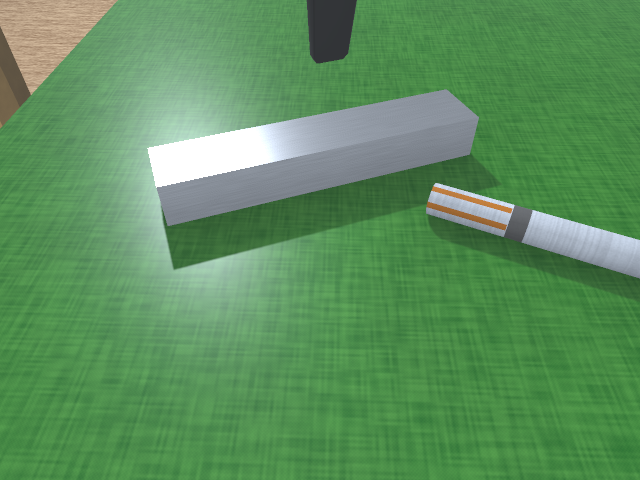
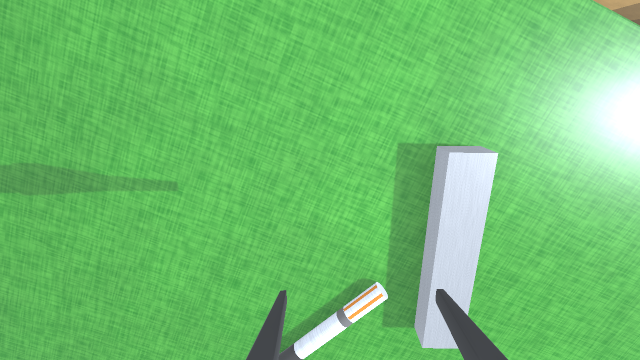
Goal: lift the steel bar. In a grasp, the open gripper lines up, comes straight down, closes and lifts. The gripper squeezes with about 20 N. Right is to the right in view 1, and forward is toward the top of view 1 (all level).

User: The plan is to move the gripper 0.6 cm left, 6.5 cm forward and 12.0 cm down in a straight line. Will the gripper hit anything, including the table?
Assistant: Yes
